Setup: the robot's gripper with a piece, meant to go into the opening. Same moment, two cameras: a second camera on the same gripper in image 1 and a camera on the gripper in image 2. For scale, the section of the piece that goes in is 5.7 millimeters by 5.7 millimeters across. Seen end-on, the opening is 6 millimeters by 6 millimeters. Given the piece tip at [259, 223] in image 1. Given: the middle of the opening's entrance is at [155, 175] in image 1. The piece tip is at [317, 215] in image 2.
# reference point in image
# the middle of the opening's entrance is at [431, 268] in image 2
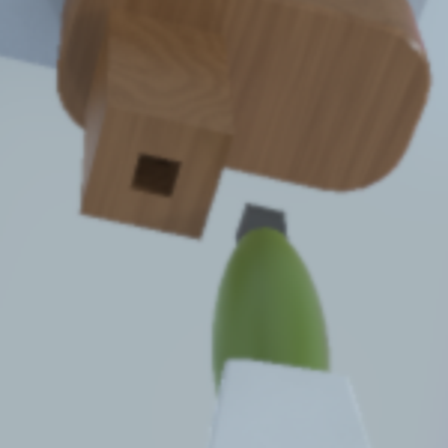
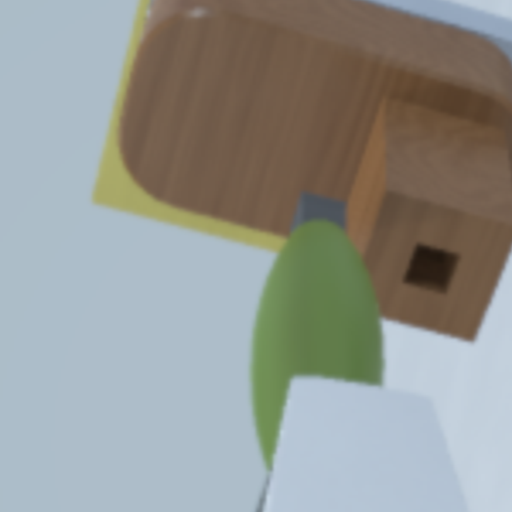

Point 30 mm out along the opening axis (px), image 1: [157, 304]
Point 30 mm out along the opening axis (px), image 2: [440, 396]
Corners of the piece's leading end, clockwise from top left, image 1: [245, 201], [284, 210], [273, 244], [235, 235]
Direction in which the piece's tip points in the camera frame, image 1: [-0.05, -0.61, 0.79]
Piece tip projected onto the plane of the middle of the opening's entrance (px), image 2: [317, 212]
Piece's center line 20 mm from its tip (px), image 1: [266, 300]

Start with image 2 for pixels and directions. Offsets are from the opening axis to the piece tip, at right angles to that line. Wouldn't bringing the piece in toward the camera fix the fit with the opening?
No

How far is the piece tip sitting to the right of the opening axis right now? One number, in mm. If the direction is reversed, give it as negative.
-14
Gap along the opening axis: 1 mm
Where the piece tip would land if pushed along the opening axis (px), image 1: [259, 220]
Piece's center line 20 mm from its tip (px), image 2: [317, 302]

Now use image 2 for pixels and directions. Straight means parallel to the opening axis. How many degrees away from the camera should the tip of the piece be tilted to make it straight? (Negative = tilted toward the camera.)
3°

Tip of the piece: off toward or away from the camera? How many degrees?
Toward, 3°
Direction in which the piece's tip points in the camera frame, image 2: [-0.01, -0.61, 0.79]

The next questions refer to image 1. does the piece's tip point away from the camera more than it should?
yes
